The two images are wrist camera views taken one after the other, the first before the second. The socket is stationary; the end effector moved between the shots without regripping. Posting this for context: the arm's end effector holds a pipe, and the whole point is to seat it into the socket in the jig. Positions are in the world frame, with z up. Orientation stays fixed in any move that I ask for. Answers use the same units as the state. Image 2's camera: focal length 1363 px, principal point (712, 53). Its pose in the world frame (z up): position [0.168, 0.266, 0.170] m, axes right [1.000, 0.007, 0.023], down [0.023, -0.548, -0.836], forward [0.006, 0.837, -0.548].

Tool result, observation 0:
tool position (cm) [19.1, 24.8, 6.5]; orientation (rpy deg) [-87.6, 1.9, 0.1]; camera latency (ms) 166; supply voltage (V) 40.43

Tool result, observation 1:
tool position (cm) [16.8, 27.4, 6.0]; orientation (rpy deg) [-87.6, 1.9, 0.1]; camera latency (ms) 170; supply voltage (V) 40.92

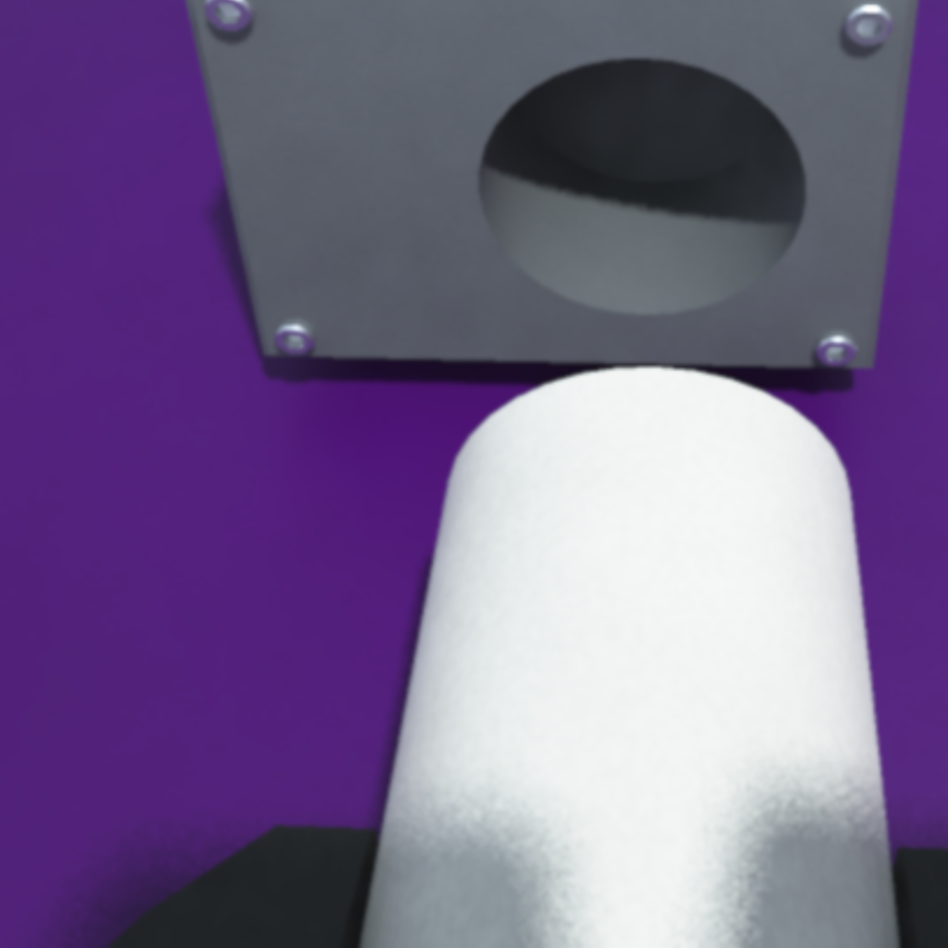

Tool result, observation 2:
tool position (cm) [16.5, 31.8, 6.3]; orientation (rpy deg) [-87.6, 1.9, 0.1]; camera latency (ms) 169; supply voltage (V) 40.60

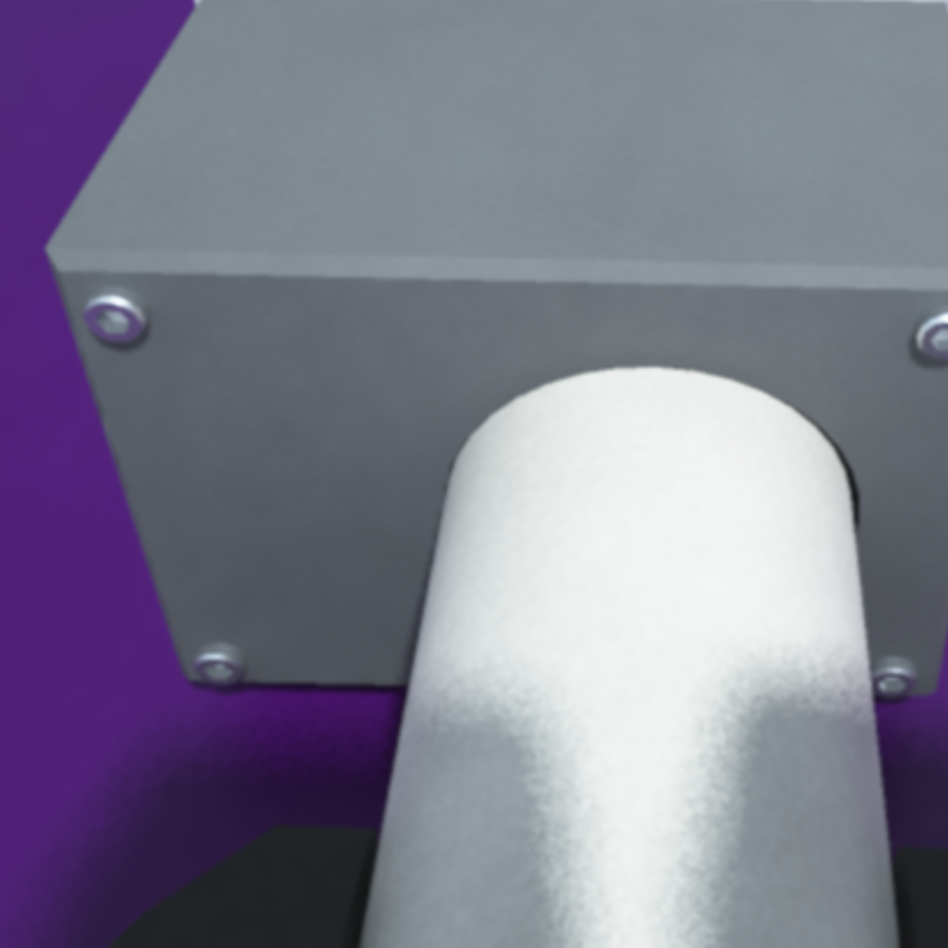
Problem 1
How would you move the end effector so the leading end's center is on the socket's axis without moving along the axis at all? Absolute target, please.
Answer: [16.5, 31.8, 6.2]
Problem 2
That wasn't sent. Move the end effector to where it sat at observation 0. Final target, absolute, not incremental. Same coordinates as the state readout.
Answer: [19.1, 24.8, 6.5]
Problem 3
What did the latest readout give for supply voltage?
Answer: 40.60 V
